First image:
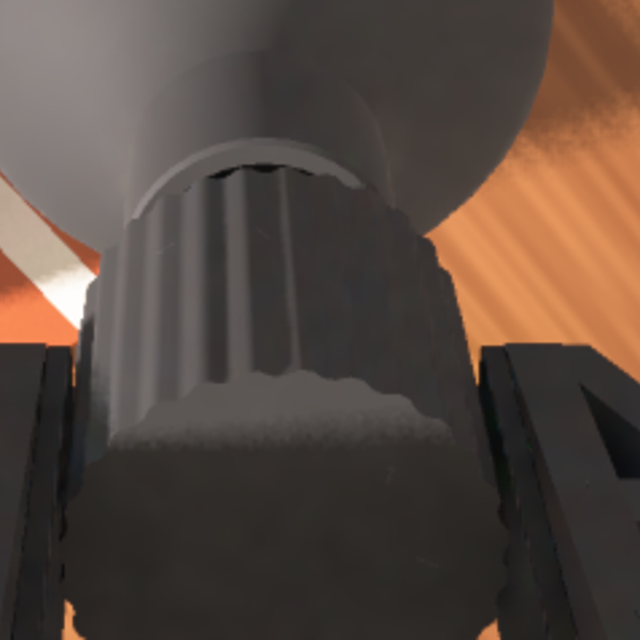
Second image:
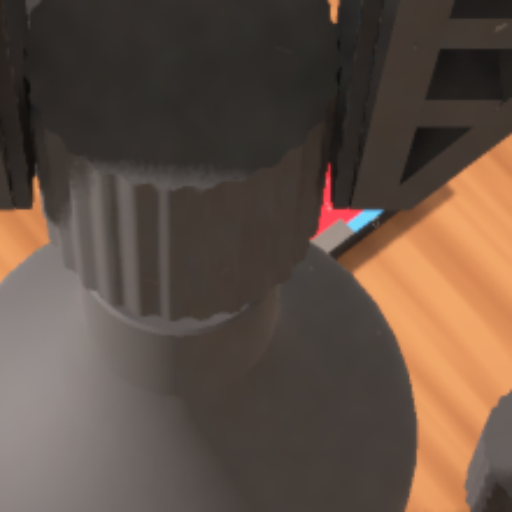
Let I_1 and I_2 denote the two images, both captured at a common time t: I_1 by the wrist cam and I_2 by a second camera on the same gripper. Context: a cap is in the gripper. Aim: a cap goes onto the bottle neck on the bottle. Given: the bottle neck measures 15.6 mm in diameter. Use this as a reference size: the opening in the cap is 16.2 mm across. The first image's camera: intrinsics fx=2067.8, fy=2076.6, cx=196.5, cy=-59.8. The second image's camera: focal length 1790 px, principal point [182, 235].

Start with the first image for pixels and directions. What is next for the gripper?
It's lined up and straight, so push it straight on.
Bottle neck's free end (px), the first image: [262, 266]
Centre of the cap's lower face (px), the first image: [270, 337]
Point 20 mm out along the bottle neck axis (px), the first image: [275, 491]
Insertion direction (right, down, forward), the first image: [0.00, -0.37, 0.93]
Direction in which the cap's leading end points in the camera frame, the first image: [0.00, -0.37, 0.93]
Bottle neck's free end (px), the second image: [179, 239]
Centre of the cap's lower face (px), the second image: [182, 194]
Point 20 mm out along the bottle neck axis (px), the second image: [179, 93]
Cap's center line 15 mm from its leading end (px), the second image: [182, 78]
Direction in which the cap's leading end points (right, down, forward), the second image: [0.00, 0.47, 0.88]
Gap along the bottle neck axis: 7 mm
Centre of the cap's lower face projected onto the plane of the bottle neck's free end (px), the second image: [182, 240]
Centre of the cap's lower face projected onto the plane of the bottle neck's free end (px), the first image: [266, 268]
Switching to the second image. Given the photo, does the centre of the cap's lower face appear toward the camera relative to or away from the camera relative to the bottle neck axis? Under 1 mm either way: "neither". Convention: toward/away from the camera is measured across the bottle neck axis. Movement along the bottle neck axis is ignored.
neither
